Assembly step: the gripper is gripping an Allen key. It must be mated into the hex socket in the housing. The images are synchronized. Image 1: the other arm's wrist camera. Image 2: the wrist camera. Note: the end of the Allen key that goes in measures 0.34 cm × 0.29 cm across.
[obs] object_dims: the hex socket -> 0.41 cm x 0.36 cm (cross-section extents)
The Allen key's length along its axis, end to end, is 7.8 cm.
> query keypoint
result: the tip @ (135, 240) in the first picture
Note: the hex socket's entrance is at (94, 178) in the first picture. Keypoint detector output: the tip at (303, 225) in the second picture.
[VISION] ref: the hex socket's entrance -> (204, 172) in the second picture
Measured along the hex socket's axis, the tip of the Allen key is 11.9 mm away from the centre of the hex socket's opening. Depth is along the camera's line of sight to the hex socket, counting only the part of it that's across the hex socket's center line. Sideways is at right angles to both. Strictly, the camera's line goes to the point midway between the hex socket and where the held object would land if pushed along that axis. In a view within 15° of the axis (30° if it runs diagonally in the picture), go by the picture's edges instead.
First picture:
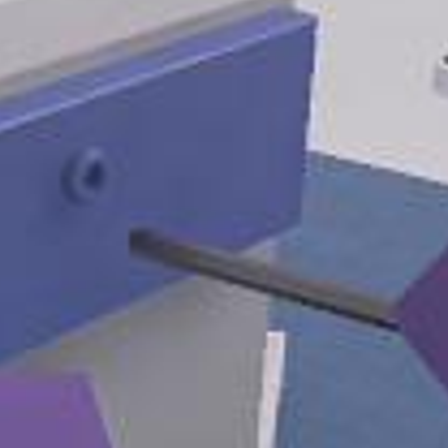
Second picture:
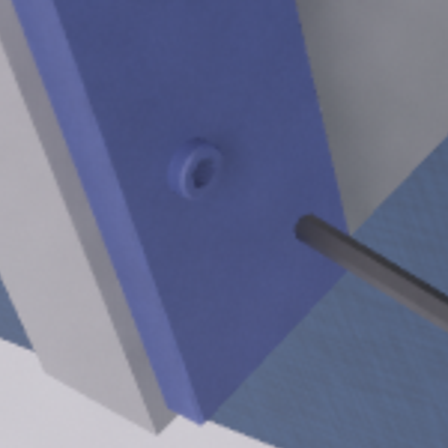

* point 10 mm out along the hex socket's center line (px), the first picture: (155, 203)
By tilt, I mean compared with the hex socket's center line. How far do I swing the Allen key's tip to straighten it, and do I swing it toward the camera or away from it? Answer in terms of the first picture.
4°, toward the camera
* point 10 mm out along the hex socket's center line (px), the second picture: (267, 200)
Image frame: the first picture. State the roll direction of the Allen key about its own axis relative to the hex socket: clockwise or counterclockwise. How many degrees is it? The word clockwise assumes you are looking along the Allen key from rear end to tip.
Unclear from this view: probably between 14 deg clockwise and 20 deg counterclockwise. A closer look or another angle would help.
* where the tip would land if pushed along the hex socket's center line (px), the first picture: (62, 209)
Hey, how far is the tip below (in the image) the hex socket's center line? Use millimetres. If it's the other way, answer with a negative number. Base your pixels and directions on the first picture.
5.0
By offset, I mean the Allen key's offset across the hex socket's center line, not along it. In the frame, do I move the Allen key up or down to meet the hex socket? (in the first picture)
up
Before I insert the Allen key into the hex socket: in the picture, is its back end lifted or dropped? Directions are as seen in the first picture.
Lifted
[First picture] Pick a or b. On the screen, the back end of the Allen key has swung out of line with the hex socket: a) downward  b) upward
b
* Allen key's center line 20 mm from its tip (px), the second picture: (426, 300)
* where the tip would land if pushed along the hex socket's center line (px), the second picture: (228, 192)
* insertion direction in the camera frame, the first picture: [-0.66, -0.28, 0.70]
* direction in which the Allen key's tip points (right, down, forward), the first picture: [-0.65, -0.16, 0.74]
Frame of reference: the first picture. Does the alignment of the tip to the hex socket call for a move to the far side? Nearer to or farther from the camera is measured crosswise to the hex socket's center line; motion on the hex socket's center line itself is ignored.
yes
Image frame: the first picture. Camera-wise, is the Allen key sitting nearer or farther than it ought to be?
nearer
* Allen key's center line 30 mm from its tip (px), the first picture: (351, 302)
